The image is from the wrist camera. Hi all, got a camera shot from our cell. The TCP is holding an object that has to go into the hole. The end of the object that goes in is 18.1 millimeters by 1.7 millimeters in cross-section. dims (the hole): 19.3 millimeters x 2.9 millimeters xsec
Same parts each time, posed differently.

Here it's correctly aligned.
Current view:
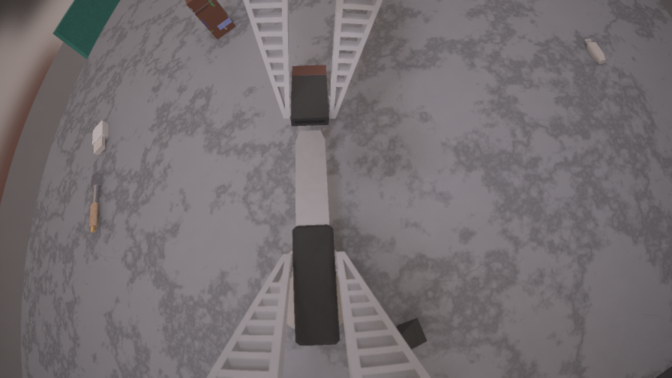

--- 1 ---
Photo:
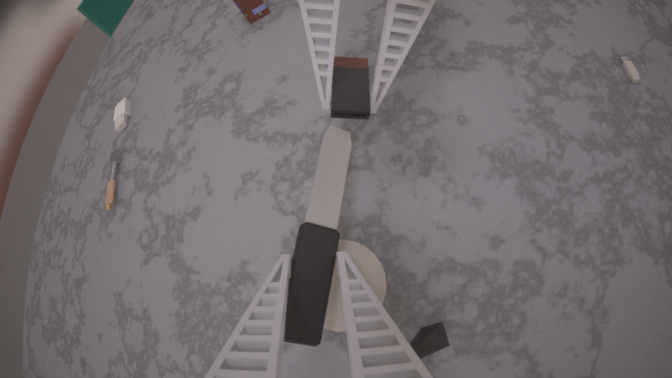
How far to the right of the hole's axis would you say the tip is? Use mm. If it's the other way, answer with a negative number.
-6

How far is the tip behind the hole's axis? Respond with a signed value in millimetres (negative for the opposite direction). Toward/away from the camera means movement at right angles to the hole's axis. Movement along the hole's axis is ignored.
2

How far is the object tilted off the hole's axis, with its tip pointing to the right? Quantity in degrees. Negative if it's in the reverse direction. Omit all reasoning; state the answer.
8

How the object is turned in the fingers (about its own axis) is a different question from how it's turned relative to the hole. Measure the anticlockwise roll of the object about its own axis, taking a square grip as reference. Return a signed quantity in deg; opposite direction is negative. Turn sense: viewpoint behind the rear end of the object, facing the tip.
-19

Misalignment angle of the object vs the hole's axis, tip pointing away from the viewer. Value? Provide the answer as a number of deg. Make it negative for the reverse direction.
-1
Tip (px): (339, 129)
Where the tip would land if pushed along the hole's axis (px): (340, 116)

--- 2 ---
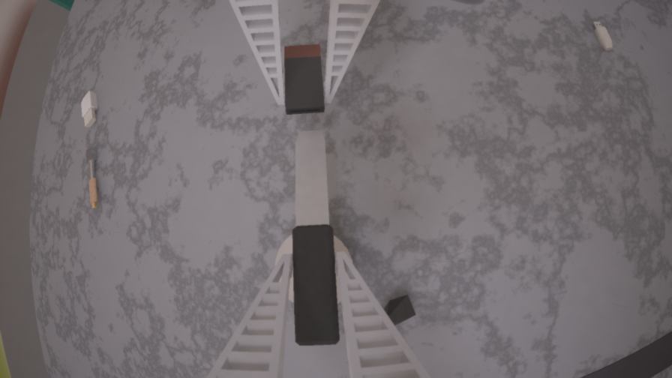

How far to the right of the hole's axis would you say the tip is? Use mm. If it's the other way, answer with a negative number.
2

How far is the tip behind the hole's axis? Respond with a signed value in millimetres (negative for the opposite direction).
4

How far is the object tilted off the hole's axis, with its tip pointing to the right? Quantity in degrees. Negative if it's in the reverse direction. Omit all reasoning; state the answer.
2

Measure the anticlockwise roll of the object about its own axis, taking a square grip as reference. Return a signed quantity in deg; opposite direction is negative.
2

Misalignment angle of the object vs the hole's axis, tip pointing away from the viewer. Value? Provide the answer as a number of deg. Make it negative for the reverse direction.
14
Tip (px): (310, 131)
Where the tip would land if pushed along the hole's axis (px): (309, 113)
